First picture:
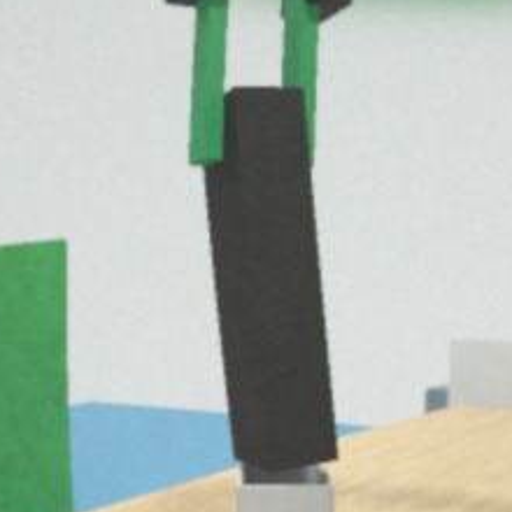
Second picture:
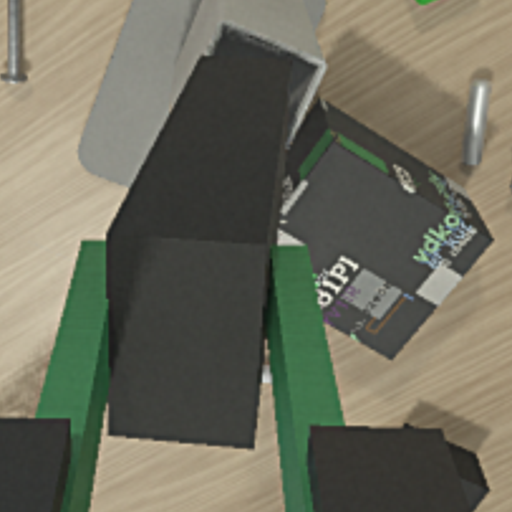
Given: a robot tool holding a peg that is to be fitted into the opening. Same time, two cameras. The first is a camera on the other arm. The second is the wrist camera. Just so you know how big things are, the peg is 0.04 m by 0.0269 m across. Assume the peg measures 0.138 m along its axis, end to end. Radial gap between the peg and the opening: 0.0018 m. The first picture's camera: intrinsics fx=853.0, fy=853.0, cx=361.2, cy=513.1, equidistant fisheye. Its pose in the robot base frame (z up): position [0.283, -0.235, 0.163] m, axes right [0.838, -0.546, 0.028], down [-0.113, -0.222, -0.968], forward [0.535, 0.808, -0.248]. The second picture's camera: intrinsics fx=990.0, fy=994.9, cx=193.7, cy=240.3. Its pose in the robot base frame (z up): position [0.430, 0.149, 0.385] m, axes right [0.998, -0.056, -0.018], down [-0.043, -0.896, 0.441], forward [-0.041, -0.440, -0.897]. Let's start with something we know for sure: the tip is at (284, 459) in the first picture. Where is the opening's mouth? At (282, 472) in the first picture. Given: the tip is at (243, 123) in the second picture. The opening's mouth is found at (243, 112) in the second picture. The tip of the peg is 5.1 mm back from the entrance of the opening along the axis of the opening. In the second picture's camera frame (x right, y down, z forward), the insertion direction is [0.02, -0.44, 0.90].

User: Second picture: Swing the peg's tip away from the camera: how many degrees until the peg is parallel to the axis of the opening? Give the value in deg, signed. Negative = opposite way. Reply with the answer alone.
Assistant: -4
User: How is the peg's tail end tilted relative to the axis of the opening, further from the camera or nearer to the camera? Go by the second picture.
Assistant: Nearer
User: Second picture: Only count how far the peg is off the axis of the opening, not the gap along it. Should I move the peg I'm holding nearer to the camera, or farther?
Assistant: I should move it nearer.
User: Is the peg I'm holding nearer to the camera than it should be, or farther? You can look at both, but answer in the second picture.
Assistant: It's farther than it should be.
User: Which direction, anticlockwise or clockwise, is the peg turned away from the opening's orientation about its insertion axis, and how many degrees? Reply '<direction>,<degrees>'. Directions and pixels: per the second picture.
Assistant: anticlockwise,21
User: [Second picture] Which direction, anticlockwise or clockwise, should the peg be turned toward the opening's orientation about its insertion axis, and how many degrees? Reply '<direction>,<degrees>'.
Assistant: clockwise,21
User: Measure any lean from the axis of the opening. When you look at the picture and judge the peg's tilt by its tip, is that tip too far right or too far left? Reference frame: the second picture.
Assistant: The tip is too far right.
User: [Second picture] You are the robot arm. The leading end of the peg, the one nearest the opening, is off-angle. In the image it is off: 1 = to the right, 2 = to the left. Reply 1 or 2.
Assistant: 1
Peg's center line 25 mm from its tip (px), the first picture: (277, 395)
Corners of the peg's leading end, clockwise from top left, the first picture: (233, 459), (295, 448), (339, 460), (272, 473)
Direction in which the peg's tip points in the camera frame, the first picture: [0.09, 0.96, 0.25]
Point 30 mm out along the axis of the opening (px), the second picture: (245, 148)
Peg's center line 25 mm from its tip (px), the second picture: (236, 148)
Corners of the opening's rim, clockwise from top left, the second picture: (224, 27), (319, 66), (260, 191), (170, 156)
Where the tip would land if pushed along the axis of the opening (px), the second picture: (242, 117)
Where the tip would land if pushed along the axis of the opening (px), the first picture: (284, 473)
